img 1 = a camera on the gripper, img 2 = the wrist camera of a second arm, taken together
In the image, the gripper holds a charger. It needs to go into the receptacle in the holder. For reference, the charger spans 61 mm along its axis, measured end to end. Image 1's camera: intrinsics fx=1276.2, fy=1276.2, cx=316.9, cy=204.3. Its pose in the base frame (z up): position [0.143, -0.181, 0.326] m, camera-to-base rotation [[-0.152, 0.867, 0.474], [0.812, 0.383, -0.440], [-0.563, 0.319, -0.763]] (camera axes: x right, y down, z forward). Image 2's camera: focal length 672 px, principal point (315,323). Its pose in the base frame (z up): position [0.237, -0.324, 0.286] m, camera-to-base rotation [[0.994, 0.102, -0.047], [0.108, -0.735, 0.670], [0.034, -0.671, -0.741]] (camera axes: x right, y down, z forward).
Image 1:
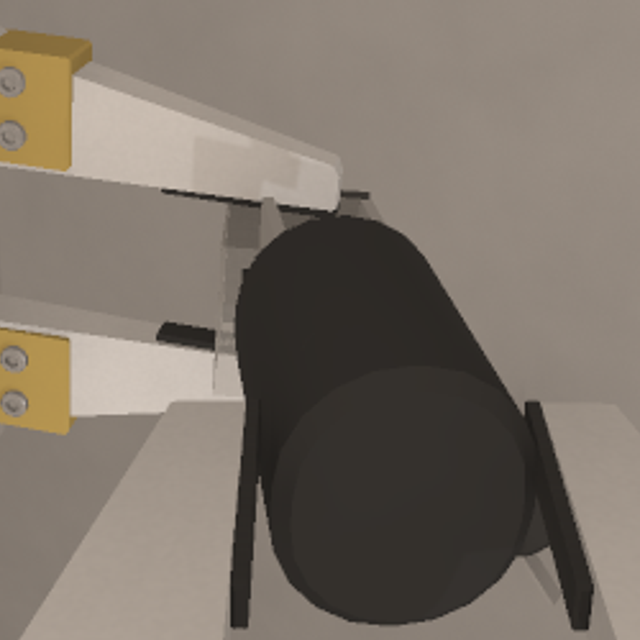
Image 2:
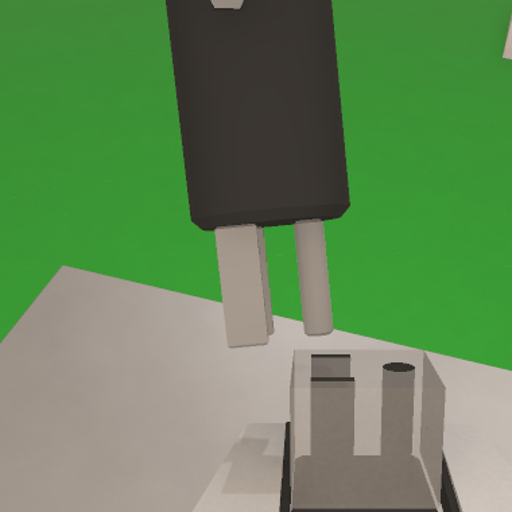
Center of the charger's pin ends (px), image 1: (312,258)
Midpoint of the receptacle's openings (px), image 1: (292,328)
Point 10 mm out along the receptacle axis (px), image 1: (291,365)
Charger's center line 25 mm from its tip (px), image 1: (343,338)
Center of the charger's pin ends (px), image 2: (283,338)
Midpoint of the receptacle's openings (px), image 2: (362,367)
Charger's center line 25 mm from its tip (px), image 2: (267,184)
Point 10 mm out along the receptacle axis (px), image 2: (363,307)
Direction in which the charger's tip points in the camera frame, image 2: [0.10, 0.99, 0.10]
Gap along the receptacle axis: 4.5 mm
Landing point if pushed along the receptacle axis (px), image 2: (283,364)
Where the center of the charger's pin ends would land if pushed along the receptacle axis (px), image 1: (312,243)
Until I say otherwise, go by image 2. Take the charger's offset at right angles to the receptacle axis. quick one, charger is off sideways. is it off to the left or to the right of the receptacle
to the left
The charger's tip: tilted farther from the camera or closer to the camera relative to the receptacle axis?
Closer
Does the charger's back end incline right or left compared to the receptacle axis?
Left
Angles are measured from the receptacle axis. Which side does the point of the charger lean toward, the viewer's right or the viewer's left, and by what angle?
The viewer's right, 6°
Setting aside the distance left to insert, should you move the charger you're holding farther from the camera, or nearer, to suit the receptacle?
Nearer
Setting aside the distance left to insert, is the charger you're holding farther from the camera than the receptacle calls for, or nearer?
Farther
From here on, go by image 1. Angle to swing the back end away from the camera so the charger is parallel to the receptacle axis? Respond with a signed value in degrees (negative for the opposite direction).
5
